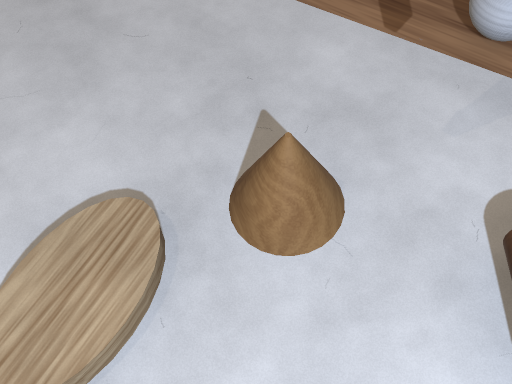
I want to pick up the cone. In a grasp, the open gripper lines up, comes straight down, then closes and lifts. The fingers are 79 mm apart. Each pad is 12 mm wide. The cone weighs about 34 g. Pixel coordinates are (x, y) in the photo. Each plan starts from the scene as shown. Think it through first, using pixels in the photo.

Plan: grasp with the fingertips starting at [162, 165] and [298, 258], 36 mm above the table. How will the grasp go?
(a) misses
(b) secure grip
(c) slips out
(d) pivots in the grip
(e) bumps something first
Way in: clear.
Between the pads: nothing. They close 18 mm to the side of it.
Answer: a

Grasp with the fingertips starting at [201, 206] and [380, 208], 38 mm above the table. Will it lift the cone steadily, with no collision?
Way in: clear.
Between the pads: nothing. They close 8 mm to the side of it.
Answer: No
